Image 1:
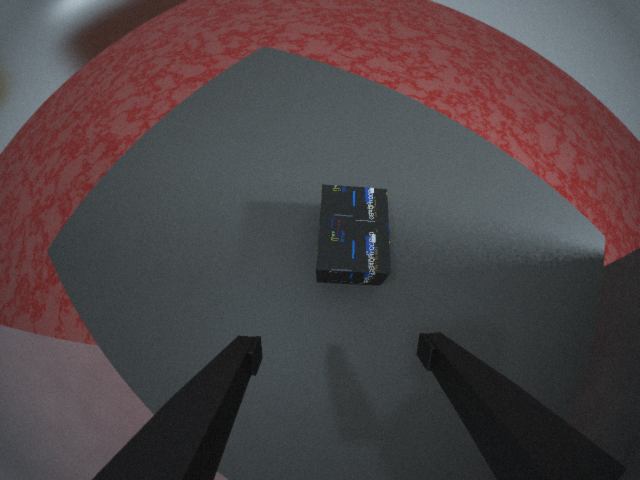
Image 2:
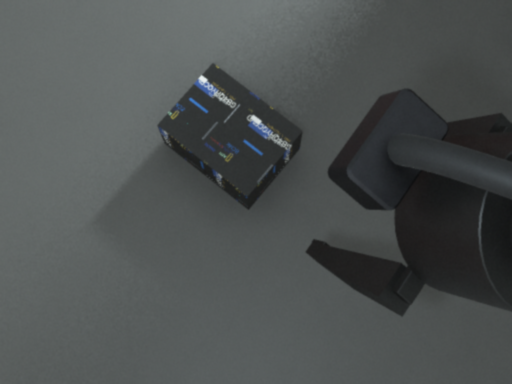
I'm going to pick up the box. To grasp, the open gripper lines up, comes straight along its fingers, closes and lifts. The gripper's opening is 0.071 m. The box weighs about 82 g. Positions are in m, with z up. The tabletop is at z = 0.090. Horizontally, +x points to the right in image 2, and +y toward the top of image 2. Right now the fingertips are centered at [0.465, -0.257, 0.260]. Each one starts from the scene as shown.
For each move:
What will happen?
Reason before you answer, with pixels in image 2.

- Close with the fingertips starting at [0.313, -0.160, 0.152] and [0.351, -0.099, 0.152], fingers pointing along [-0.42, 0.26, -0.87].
Open fingertips: [143, 114] and [191, 45]
Their height above the table: 0.062 m
Way in: clear.
Between the pads: nothing. They close 0.023 m to the side of it.
Answer: The fingers miss it, and close on air.

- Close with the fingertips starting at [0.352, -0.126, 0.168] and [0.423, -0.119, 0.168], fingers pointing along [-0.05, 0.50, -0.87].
Open fingertips: [190, 68] and [279, 59]
Their height above the table: 0.078 m
Way in: clear.
Between the pads: nothing. They close 0.032 m short of it.
Answer: The fingers miss it, and close on air.
